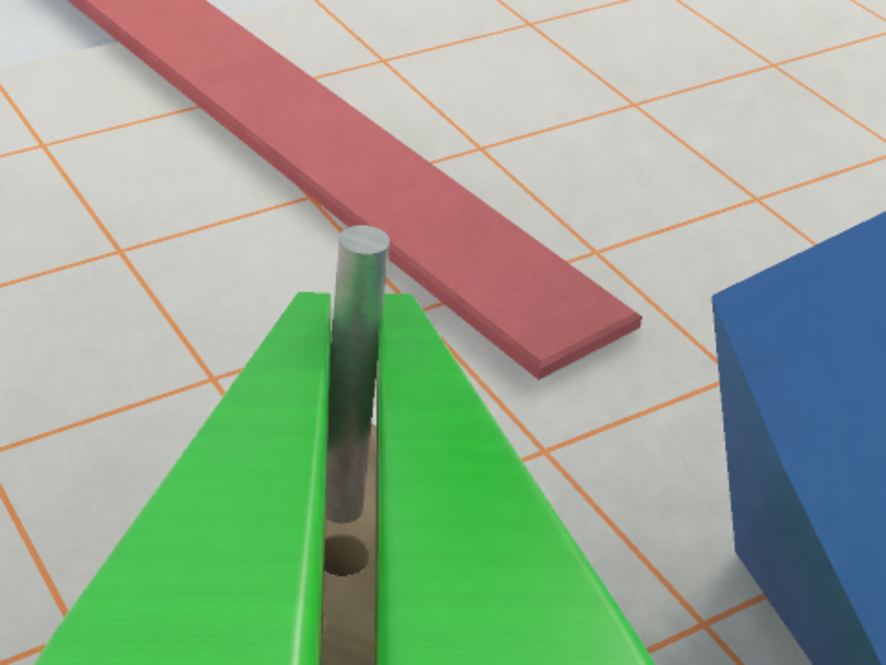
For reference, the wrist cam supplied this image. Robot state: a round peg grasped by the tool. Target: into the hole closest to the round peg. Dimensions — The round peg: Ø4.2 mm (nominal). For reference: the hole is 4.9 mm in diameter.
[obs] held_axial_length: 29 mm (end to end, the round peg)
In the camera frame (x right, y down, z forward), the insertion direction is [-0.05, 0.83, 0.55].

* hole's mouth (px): [342, 554]
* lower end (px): [340, 507]
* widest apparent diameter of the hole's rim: 53 px
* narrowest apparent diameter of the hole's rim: 40 px
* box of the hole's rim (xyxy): [316, 535, 368, 574]
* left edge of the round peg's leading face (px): [317, 505]
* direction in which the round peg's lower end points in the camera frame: [-0.08, 0.85, 0.51]
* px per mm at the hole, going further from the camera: 8.2
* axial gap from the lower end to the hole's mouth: 4.7 mm
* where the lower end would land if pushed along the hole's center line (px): [338, 543]
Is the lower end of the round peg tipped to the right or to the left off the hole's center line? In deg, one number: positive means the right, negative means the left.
-2
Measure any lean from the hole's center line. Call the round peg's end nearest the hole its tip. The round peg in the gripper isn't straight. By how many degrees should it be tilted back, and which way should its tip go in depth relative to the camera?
2°, tip away from the camera
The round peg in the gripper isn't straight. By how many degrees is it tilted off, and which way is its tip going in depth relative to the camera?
2°, tip toward the camera
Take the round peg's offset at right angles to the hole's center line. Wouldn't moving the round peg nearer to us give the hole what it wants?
Yes
